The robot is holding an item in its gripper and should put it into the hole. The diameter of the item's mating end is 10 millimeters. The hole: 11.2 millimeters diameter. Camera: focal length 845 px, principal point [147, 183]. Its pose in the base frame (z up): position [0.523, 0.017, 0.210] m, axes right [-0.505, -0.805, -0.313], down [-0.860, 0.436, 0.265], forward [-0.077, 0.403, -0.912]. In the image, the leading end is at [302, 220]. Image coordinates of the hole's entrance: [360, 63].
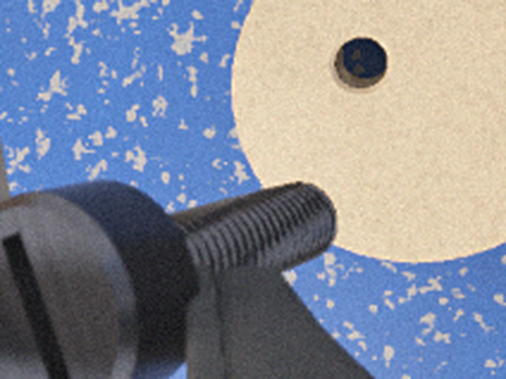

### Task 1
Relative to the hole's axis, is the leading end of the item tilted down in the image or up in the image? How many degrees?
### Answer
Down, 6°
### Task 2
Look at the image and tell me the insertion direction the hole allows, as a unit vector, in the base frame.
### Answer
[0.00, 0.00, -1.00]
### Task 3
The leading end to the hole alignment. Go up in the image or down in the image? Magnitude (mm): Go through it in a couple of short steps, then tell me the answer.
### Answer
Leading end at [302, 220], hole at [360, 63]
Gap along the axis ≈ 84.9 mm
Pushed straight in, it lands at [360, 99]
Its miss has a component of 35.8 px down in the image
Scale that way ≈ 4.67 px/mm
Offset = 35.8 / 4.67 = 7.7 mm
Answer: Up, 7.7 mm
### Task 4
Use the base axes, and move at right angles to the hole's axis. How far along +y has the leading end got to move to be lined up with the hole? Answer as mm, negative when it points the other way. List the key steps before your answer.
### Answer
Move right ≈ -0.5 mm, along [-0.53, -0.85, 0.00]
Move down in the image ≈ -7.7 mm, along [-0.85, 0.53, 0.00]
y: -0.5 × -0.85 + -7.7 × 0.53 = -3.7 mm
Answer: -3.7
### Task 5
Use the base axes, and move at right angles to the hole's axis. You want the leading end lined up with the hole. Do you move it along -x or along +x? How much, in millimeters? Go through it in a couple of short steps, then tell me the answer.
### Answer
Move right ≈ -0.5 mm, along [-0.53, -0.85, 0.00]
Move down in the image ≈ -7.7 mm, along [-0.85, 0.53, 0.00]
x: -0.5 × -0.53 + -7.7 × -0.85 = 6.8 mm
Answer: +x, 6.8 mm
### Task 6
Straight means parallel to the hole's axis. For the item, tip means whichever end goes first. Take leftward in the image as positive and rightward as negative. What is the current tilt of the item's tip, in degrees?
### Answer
-19°
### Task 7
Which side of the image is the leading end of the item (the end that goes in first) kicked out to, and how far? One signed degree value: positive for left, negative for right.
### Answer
-19°
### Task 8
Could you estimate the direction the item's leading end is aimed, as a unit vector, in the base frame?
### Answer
[-0.26, -0.22, -0.94]
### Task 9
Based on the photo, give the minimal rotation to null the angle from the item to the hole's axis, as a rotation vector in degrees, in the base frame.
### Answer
[13, -15, 0]
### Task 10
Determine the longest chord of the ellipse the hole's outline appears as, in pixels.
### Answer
54 px
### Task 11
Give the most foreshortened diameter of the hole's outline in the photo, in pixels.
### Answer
52 px
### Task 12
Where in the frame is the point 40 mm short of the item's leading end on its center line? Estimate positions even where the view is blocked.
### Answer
[86, 294]
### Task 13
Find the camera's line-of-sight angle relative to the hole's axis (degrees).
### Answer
9°
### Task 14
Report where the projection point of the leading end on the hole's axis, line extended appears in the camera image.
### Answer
[302, 159]
